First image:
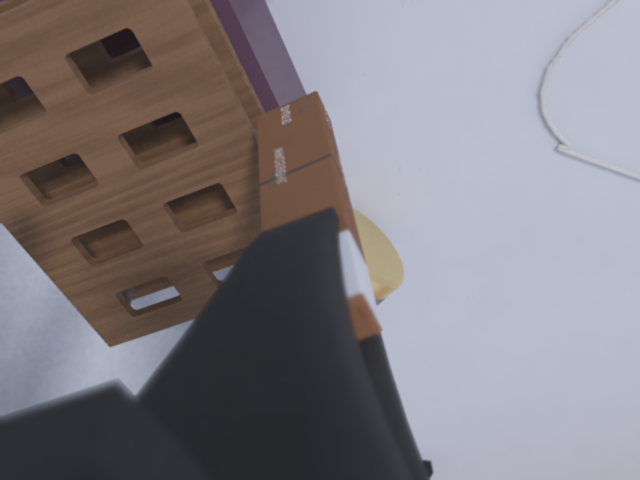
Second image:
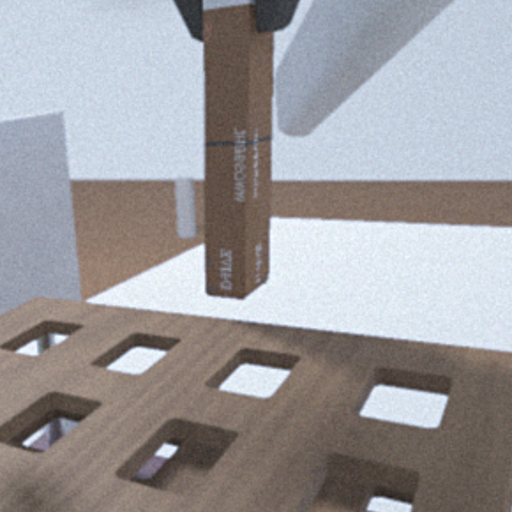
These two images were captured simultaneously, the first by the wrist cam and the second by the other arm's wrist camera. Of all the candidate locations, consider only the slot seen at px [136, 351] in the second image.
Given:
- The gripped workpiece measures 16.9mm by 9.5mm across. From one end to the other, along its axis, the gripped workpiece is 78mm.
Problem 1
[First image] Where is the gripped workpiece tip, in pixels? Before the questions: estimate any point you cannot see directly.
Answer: [293, 117]
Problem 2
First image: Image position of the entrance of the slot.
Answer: [158, 141]
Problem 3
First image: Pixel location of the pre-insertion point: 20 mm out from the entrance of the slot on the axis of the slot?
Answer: [144, 180]
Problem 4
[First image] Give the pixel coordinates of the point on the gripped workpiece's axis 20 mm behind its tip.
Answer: [299, 155]
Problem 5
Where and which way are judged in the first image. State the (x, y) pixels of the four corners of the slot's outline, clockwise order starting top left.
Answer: [115, 135], [178, 110], [199, 146], [138, 170]
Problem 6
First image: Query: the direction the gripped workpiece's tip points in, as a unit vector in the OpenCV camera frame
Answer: [-0.10, -0.60, 0.80]
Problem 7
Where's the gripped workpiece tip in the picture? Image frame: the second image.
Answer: [237, 290]
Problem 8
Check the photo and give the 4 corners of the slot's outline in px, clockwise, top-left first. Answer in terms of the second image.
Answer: [87, 364], [134, 331], [183, 338], [139, 374]
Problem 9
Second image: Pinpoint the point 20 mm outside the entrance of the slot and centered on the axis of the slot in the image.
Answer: [129, 253]
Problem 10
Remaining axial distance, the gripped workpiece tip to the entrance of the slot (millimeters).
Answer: 2.3 mm
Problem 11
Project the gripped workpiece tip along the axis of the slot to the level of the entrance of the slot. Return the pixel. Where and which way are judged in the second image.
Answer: [238, 299]
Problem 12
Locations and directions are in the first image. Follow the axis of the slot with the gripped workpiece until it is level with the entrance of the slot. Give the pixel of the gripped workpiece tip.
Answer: [293, 113]
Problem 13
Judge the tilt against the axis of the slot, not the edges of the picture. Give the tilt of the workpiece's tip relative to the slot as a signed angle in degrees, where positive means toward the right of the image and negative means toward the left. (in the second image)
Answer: -2.2°
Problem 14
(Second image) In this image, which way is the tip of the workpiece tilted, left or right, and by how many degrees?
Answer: Left, 2.2 degrees
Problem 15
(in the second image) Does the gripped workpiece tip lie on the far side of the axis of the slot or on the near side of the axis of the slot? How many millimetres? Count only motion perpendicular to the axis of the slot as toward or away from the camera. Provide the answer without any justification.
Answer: far side, 29.7 mm
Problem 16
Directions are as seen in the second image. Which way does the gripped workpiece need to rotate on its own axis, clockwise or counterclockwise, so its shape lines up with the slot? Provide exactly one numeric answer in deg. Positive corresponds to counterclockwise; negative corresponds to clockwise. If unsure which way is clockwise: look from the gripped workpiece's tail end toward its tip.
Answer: -1.5
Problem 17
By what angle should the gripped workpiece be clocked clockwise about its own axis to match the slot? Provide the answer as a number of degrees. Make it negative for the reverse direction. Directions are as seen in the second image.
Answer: 1.5
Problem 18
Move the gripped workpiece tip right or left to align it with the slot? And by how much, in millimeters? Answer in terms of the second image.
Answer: left, 21.4 mm
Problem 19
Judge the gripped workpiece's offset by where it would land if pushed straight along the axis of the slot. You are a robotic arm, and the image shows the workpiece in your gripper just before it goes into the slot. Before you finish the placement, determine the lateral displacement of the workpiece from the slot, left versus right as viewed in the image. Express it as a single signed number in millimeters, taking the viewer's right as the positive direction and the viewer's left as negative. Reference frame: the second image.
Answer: +21.4 mm
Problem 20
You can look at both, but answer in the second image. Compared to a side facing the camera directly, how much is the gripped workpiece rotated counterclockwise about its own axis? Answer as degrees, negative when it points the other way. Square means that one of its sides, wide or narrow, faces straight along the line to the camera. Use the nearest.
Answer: -19.1
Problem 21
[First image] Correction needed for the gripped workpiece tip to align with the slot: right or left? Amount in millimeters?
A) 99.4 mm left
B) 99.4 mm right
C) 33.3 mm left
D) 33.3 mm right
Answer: C
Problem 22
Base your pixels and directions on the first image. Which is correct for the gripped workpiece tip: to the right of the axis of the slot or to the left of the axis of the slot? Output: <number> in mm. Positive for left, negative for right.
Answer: -33.3
